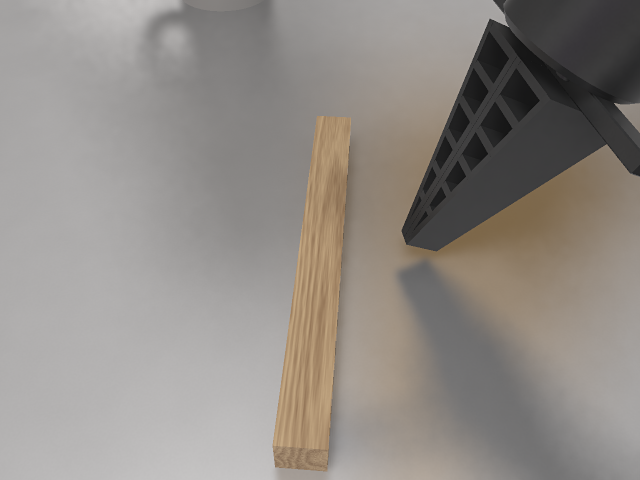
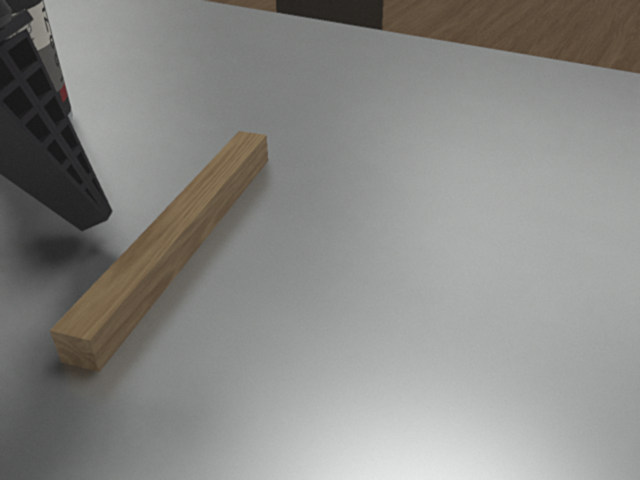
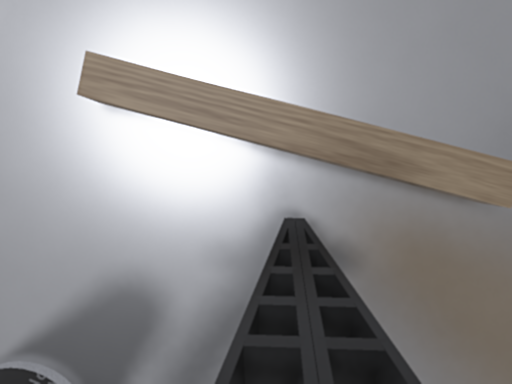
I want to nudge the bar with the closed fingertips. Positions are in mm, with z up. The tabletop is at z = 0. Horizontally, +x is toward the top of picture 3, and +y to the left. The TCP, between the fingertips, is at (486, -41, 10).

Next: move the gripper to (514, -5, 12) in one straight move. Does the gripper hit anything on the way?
No.
